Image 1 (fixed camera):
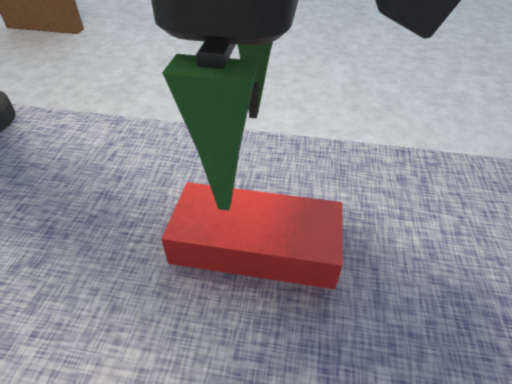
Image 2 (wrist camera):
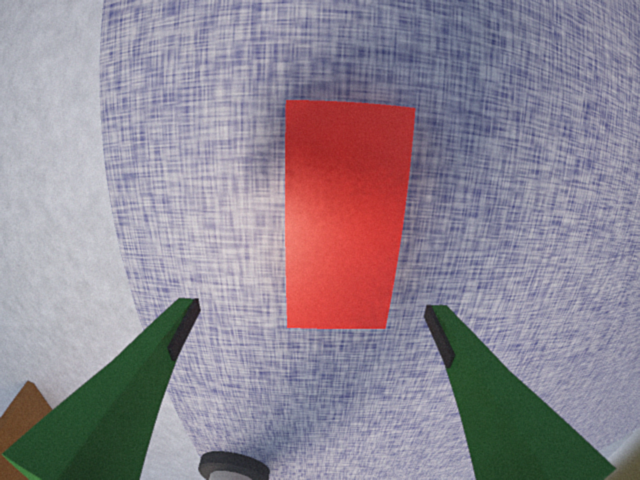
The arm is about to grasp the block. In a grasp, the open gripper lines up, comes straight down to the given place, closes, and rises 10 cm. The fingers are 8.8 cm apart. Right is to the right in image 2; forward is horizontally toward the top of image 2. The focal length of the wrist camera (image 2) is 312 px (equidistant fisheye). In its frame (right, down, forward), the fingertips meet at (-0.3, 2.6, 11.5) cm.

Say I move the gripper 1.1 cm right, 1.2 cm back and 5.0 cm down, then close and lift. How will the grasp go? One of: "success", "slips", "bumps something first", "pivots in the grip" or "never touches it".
success

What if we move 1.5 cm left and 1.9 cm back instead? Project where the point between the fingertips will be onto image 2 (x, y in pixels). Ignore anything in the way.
(276, 346)

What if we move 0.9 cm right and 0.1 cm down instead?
(336, 308)

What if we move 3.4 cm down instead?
(313, 266)
